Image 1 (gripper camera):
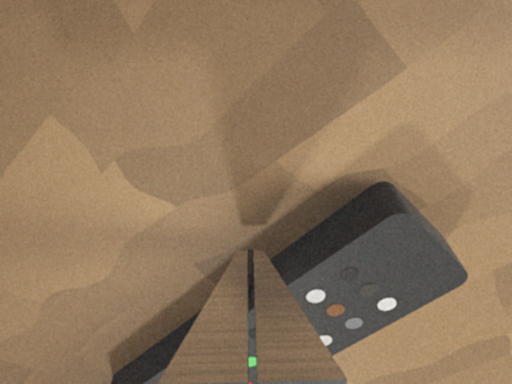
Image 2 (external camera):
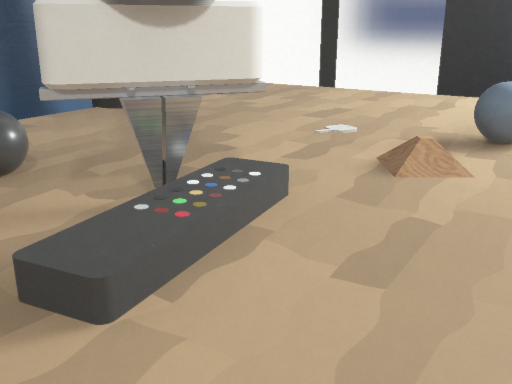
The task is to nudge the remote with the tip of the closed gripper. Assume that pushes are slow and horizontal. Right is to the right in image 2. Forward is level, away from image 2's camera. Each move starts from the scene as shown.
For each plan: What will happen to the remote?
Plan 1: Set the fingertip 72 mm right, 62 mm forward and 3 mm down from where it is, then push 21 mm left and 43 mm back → It slides along with almost no turn.
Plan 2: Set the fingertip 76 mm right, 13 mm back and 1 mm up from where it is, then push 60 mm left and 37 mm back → It slides, and turns counterclockwise by about 15° (seen from above).
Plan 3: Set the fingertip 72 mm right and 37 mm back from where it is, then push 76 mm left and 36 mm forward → It slides, and turns counterclockwise by about 40° (seen from above).
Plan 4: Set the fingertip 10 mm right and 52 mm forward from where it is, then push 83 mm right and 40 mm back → It slides, and turns clockwise by about 30° (seen from above).
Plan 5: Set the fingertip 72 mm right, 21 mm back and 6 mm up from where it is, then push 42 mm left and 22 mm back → It slides, and turns counterclockwise by about 10° (seen from above).
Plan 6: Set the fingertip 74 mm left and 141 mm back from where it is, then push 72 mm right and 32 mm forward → It slides, and turns counterclockwise by about 10° (seen from above).
